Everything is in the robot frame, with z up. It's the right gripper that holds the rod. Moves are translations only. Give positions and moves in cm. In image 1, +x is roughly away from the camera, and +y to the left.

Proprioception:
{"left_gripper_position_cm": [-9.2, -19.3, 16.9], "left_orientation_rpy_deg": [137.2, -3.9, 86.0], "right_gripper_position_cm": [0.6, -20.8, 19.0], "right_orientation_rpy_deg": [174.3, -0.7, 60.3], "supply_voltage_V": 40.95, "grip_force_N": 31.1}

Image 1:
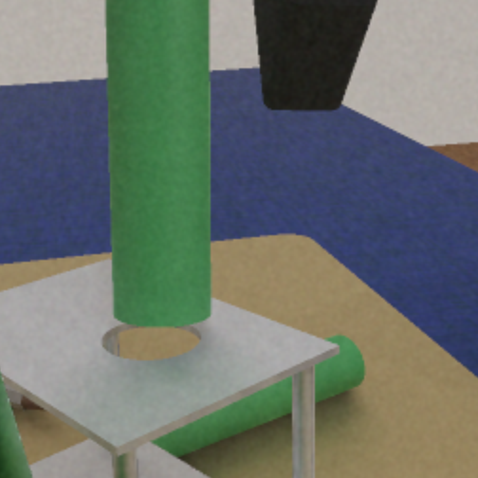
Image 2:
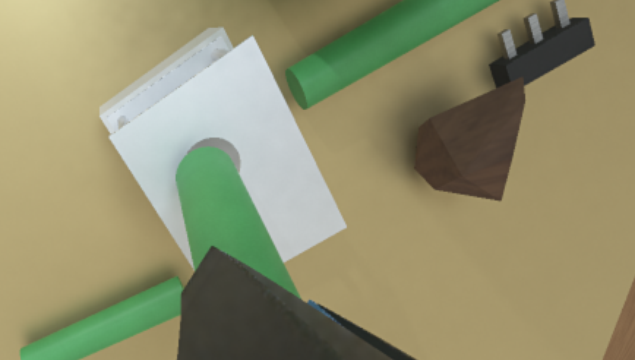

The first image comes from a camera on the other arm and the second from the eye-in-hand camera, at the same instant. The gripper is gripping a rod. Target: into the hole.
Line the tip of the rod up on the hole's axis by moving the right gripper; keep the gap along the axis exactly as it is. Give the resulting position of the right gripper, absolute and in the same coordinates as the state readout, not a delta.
[0.4, -20.5, 19.0]
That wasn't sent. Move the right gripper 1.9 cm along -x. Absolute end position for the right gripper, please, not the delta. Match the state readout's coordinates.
[-1.3, -20.8, 19.0]
